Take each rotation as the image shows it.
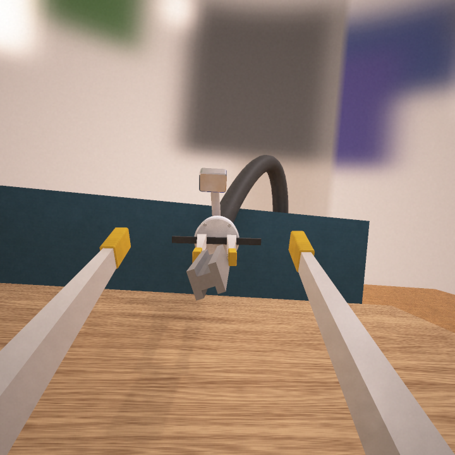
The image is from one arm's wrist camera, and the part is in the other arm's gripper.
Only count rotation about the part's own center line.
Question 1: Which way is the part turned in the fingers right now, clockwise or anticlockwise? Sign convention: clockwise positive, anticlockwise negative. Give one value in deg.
-19.9
